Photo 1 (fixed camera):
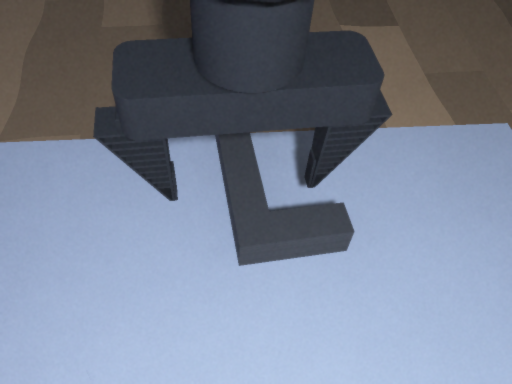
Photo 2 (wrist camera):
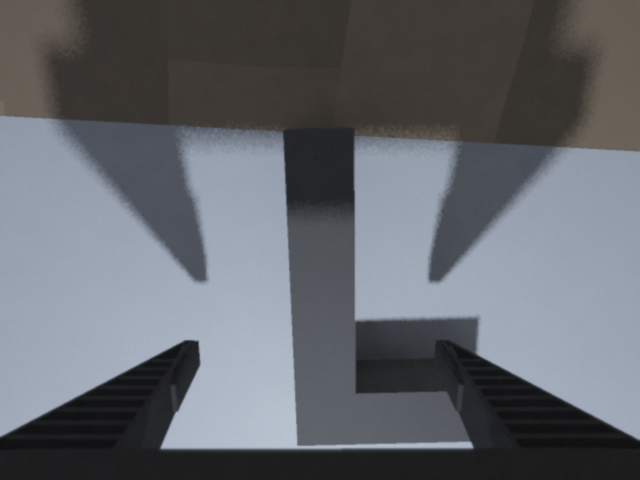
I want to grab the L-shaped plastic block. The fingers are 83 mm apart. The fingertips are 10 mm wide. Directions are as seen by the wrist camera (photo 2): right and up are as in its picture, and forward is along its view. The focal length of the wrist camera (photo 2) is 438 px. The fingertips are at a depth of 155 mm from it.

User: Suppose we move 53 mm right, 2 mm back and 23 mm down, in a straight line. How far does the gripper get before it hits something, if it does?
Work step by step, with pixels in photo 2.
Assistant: Path of the gripper's tip: [317, 352] to [467, 418]
Height above the table: 26 mm to 34 mm
Nothing is in the way.
Answer: All the way
